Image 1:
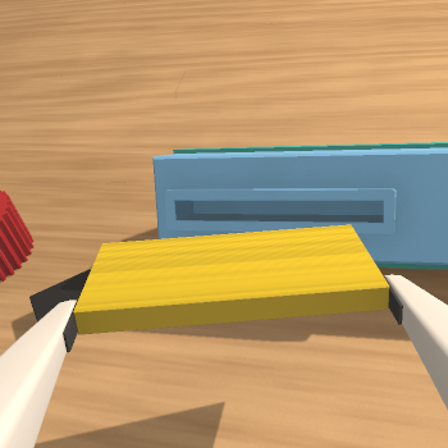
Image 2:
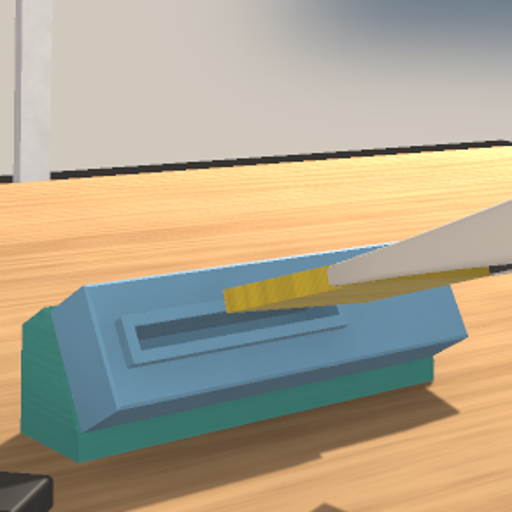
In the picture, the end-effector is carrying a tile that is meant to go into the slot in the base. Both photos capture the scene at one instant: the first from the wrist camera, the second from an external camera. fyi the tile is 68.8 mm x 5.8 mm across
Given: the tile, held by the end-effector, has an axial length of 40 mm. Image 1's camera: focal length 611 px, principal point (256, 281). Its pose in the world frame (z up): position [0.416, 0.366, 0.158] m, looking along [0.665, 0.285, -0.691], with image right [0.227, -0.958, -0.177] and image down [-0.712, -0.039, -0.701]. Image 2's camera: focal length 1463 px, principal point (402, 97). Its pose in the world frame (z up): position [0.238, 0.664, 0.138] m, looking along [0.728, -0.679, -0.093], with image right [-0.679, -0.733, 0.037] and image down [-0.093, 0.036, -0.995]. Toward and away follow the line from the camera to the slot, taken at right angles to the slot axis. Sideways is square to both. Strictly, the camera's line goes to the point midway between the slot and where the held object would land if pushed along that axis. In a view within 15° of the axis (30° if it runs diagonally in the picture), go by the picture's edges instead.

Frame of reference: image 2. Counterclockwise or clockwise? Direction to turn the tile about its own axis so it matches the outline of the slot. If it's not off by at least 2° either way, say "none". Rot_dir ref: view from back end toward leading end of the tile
none
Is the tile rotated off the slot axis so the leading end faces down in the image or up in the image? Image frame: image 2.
up
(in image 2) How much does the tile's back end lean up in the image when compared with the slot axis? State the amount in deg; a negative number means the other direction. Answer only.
-17
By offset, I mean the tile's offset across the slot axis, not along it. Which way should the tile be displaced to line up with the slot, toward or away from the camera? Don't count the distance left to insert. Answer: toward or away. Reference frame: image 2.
away
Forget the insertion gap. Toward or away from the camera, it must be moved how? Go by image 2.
Away from the camera
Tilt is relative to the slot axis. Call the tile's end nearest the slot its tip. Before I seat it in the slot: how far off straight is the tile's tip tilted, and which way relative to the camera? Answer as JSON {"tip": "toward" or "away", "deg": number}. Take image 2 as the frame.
{"tip": "toward", "deg": 16}
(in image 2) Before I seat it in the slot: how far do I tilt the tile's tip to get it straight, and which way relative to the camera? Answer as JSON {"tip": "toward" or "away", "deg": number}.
{"tip": "away", "deg": 16}
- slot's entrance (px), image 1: (273, 211)
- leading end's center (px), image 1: (228, 243)
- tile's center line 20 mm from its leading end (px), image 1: (230, 272)
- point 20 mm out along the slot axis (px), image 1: (256, 220)
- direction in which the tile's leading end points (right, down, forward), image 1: [-0.07, -0.42, 0.90]
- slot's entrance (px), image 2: (243, 319)
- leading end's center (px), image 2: (299, 296)
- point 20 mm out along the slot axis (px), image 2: (281, 295)
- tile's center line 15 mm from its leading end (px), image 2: (347, 286)
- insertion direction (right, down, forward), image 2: [-0.60, 0.44, 0.67]
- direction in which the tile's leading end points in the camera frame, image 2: [-0.86, 0.24, 0.44]
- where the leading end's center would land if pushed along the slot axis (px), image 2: (235, 337)
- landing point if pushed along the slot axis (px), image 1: (261, 225)
